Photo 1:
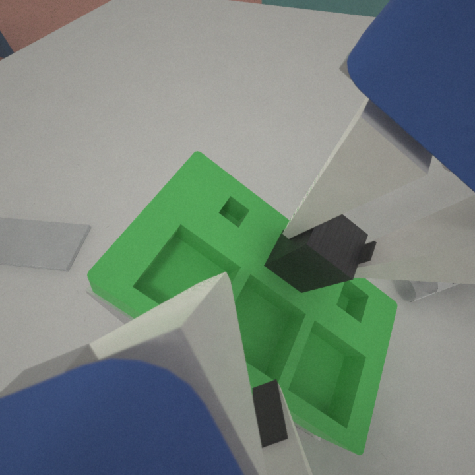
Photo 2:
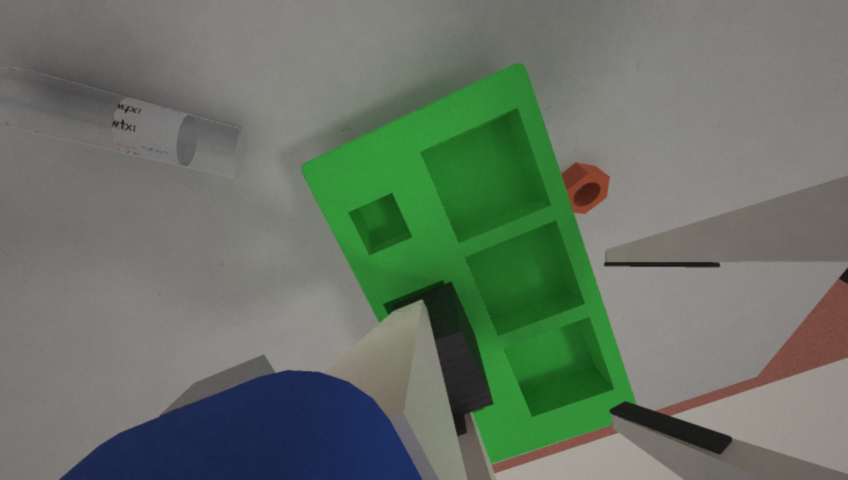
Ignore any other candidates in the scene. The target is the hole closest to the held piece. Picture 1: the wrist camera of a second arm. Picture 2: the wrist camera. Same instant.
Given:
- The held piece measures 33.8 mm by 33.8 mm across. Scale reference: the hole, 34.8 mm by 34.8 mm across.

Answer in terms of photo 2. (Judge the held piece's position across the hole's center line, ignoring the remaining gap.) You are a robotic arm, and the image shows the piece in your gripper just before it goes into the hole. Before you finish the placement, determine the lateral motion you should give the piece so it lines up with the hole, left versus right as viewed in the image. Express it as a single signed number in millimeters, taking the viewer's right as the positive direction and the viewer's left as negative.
-5 mm
